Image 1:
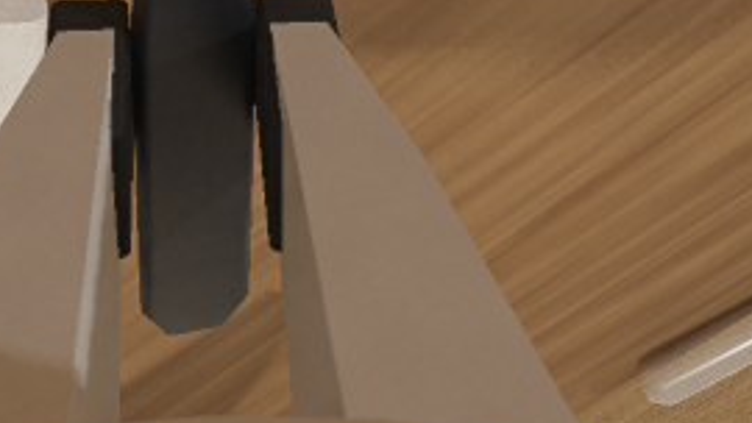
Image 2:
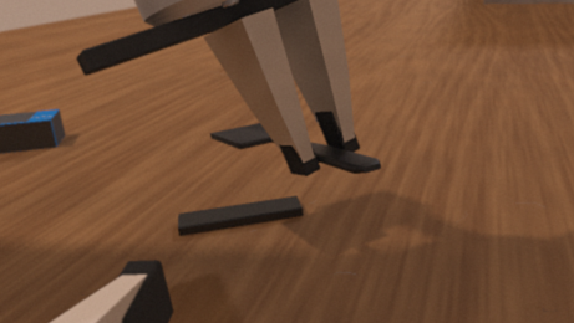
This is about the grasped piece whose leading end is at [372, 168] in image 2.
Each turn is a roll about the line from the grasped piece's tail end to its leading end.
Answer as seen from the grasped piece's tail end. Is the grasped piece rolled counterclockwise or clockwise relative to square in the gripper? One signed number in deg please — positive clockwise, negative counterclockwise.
-12

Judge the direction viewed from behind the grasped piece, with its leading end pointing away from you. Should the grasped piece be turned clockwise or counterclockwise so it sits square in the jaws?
Clockwise

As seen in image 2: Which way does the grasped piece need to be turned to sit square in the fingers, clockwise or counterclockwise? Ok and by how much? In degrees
Counterclockwise, 12 deg
